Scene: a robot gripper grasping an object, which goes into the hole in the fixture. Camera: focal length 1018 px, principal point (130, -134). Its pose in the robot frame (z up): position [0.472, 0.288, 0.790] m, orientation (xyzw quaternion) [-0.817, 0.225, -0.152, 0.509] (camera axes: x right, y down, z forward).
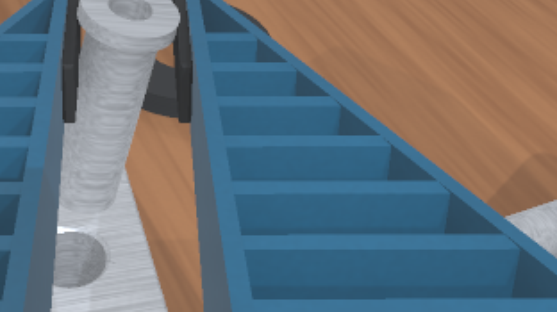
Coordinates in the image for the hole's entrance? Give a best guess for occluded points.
(70, 255)
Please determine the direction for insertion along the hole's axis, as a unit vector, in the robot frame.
[0.00, 0.00, -1.00]
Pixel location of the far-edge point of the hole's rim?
(70, 228)
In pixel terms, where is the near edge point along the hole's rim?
(70, 284)
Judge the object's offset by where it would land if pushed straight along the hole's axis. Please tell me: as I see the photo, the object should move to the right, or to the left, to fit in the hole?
To the left
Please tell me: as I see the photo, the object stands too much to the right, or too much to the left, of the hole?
Too much to the right
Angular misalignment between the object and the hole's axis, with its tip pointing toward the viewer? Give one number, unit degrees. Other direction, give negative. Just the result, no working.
1
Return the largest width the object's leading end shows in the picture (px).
69 px
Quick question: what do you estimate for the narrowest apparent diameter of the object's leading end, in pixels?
48 px
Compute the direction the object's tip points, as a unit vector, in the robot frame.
[-0.18, 0.09, -0.98]
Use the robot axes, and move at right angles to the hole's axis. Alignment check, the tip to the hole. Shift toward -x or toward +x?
-x
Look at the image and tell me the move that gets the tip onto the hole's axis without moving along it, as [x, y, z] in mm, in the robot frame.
[-1.4, 0.8, 0.0]
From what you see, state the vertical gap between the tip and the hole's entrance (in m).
0.0115 m
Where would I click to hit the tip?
(82, 188)
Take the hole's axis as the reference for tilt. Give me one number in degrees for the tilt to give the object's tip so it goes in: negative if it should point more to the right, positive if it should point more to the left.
-12°
